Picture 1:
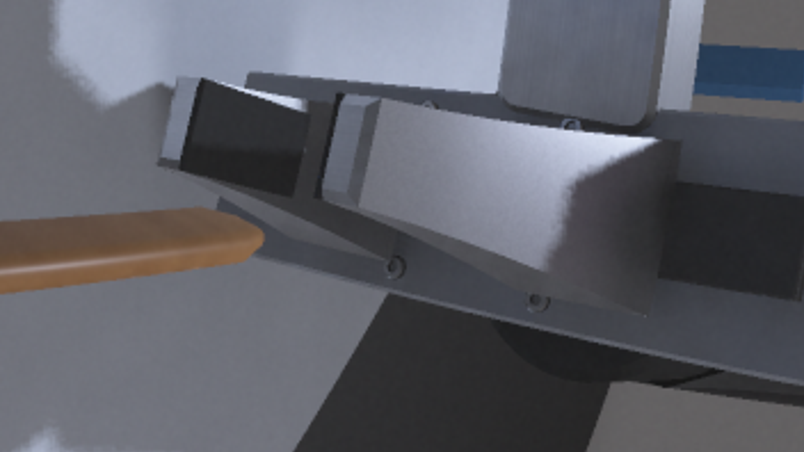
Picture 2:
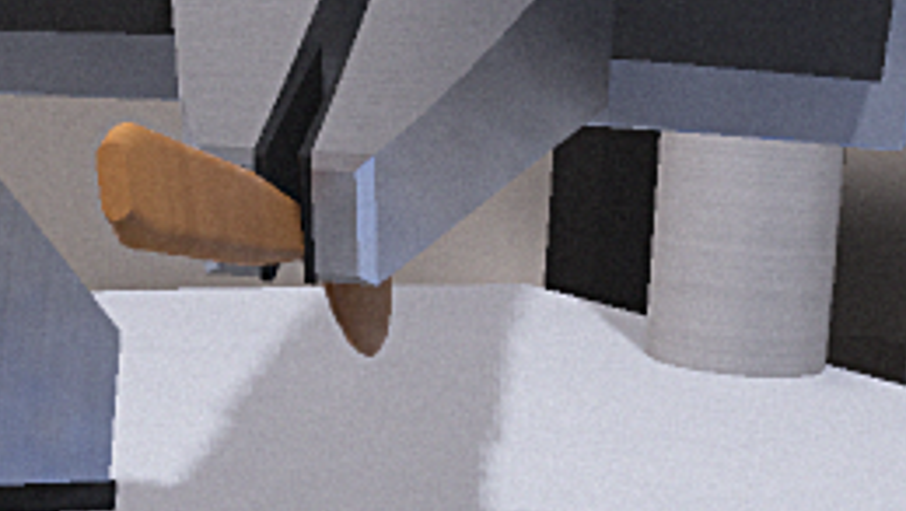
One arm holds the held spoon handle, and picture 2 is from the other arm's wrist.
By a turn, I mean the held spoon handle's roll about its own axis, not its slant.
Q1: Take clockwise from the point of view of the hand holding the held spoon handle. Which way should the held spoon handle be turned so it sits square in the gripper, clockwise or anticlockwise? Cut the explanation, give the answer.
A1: Anticlockwise
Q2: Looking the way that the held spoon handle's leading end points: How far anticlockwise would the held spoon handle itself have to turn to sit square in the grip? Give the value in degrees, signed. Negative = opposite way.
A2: 13
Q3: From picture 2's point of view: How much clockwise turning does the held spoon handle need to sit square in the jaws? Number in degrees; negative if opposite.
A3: 13
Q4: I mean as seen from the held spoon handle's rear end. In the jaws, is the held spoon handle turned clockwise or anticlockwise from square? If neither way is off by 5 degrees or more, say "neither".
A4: Clockwise
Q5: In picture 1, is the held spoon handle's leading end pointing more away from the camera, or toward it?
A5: Away
